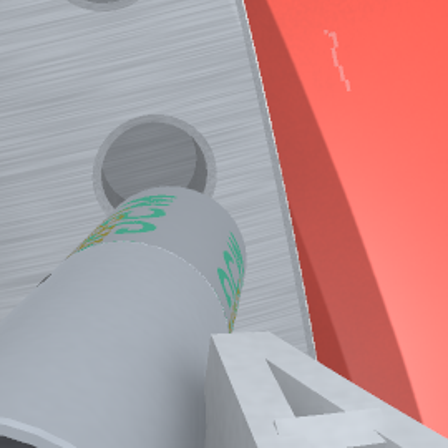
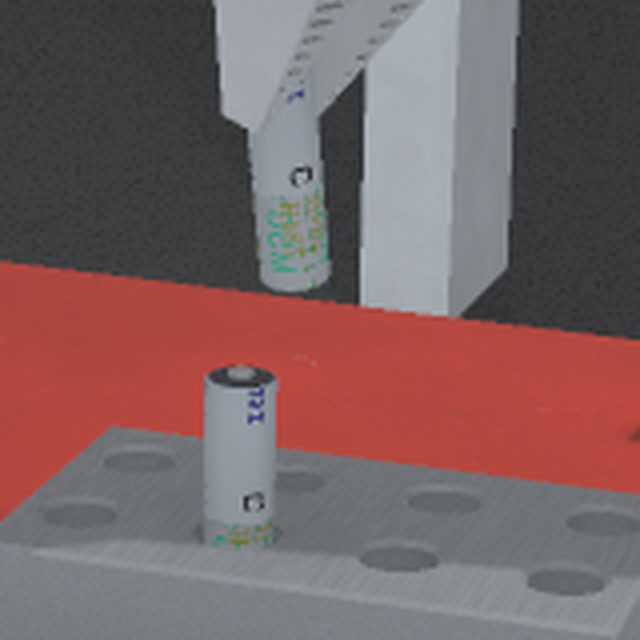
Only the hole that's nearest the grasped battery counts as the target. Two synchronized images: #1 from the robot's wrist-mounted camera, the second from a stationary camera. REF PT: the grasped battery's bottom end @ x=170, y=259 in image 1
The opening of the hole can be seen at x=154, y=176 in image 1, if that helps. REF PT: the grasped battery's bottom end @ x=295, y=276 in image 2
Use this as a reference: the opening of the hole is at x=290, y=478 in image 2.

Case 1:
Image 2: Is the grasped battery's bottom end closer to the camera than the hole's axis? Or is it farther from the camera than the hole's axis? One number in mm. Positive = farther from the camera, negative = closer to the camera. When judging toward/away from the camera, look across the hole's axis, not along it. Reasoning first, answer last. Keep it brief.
Leading end at x=295, y=276, hole at x=290, y=478
Gap along the axis ≈ 44.6 mm
Pushed straight in, it lands at x=290, y=479
Its miss has a component of 1.8 px closer to the camera
Scale that way ≈ 1.66 px/mm
Offset = 1.8 / 1.66 = 1.1 mm
Answer: -1.1
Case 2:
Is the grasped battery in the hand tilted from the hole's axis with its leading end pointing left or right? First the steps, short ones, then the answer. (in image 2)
Leading end at x=295, y=276
30 mm back along its center line: x=284, y=145
If it were straight, that would be at x=298, y=135
The difference has a component of 14.4 px left
At about 4.94 px/mm, that's 14.4 / 4.94 = 2.9 mm
Its rear end leans asin(2.9 / 30) = 6° that way, so its leading end points right
Answer: right
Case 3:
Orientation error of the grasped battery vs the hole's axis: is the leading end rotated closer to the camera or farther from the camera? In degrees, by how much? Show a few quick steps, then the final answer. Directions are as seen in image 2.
If it were straight, the grasped battery would be seen about 73° from end-on
It's seen about 62° from end-on
Its rear end leans 73 - 62 = 11° closer to the camera, so its leading end points farther from the camera
Answer: 11° farther
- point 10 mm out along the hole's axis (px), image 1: x=158, y=188
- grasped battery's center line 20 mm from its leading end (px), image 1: x=130, y=331
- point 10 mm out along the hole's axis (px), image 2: x=291, y=433
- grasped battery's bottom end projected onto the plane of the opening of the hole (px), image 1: x=148, y=180
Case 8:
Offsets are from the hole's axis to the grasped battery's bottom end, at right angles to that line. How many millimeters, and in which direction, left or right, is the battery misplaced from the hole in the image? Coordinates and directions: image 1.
0.9 mm, left
